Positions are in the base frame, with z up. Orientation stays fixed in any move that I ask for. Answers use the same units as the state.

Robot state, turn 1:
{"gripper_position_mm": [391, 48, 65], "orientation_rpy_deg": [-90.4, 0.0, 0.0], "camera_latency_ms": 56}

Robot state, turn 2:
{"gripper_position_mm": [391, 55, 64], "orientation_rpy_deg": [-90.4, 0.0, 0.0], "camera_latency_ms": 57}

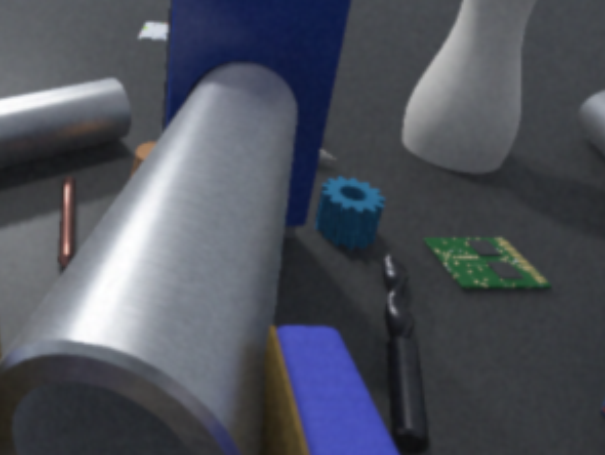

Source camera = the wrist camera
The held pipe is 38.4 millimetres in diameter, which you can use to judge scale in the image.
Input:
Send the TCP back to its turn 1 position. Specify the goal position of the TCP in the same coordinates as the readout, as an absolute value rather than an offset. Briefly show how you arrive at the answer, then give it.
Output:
Now at [391, 55, 64]
Move by [0, -7, 1]
x: 391 + 0 = 391
y: 55 - 7 = 48
z: 64 + 1 = 65
Answer: [391, 48, 65]
